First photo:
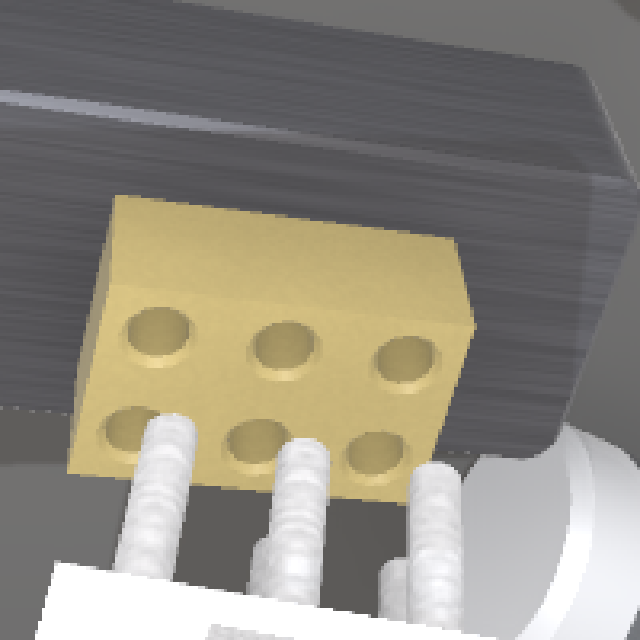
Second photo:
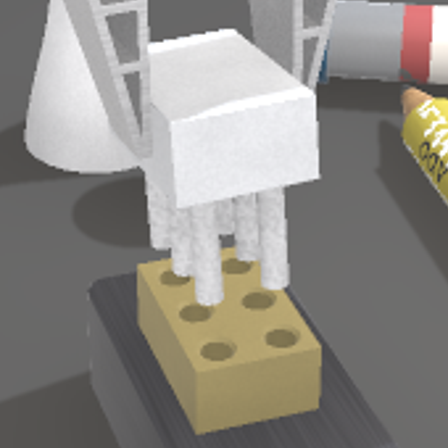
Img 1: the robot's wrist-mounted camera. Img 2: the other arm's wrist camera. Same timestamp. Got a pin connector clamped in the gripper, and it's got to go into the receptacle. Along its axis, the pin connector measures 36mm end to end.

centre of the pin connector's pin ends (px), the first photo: (291,506)
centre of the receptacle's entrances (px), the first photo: (270,400)
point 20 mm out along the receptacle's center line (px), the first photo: (281,569)
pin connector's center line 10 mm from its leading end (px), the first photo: (281,598)
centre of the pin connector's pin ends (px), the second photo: (218,262)
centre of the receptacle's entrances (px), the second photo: (226,304)
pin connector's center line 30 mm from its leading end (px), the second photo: (206,105)
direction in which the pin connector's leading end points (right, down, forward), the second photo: [0.08, 0.92, 0.39]
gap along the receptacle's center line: 10.8 mm
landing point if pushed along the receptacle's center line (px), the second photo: (217,312)
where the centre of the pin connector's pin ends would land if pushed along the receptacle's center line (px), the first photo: (284,420)

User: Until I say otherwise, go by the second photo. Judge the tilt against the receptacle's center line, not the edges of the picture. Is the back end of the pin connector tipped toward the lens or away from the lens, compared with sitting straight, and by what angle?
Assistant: Away from the lens, 7.0°

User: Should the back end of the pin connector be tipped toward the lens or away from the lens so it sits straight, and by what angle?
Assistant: Toward the lens, 7.0°

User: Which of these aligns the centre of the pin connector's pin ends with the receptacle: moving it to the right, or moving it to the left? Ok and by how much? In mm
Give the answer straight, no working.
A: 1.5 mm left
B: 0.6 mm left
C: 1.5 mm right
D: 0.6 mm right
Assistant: C

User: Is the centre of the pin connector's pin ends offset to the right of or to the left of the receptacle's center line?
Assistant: left

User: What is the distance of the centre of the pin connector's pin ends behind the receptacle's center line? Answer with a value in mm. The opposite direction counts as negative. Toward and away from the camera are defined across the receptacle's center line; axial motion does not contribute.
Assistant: -2.5

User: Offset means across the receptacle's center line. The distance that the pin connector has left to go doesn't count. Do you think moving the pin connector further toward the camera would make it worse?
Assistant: Yes
